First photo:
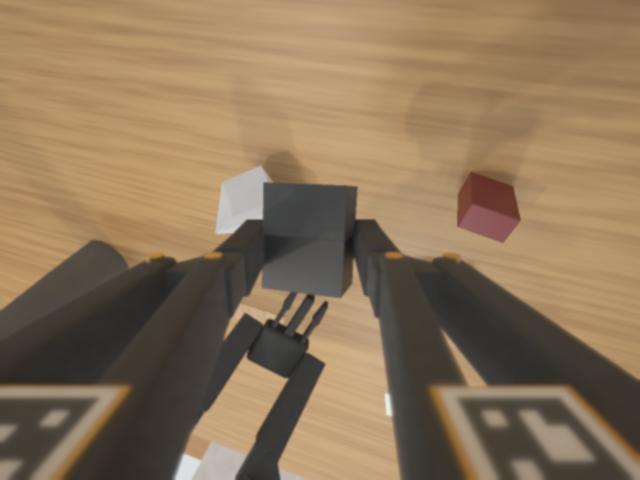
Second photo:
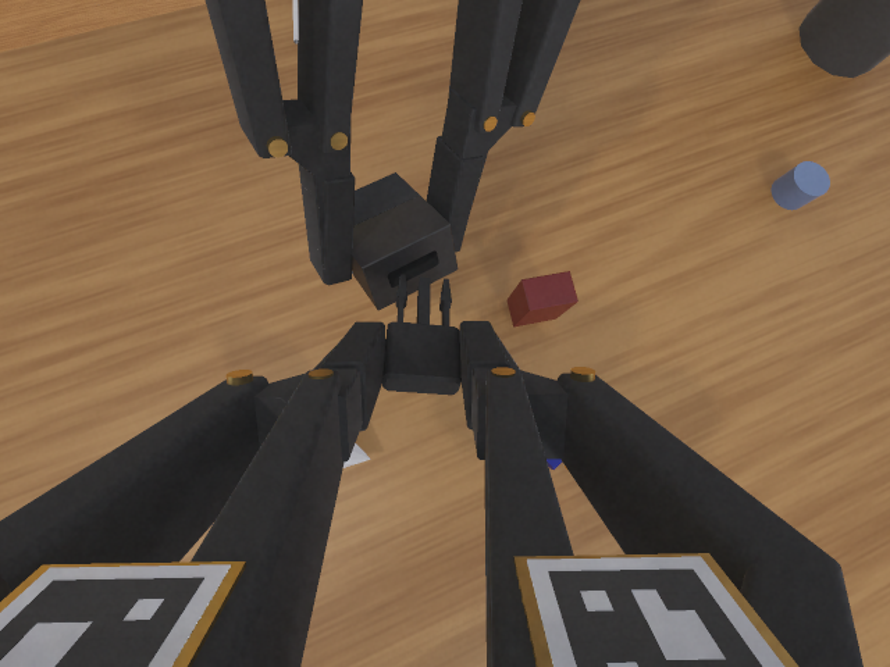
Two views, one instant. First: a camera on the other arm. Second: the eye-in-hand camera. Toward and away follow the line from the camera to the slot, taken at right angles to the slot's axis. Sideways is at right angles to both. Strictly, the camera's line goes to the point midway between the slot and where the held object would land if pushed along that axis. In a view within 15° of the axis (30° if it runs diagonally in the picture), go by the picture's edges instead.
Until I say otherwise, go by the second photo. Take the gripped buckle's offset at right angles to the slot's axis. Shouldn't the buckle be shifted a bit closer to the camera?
Yes
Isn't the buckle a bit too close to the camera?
No
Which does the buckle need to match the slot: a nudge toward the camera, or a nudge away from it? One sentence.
It needs a nudge toward the camera.
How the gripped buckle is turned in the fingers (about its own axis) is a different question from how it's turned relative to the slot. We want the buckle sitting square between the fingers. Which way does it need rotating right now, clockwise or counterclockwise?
It needs rotating counterclockwise, by 9°.
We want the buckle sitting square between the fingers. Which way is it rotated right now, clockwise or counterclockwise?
Right now it's rotated clockwise, by 9°.
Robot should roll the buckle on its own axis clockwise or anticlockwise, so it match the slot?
anticlockwise
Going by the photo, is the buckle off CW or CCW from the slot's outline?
It's off 17° CW.
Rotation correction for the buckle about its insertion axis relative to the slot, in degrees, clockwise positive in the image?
-17
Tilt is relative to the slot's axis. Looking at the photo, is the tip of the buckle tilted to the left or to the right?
To the right.
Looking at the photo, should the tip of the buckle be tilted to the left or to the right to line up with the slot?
To the left.
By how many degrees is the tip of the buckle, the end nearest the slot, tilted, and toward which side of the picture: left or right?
29° to the right
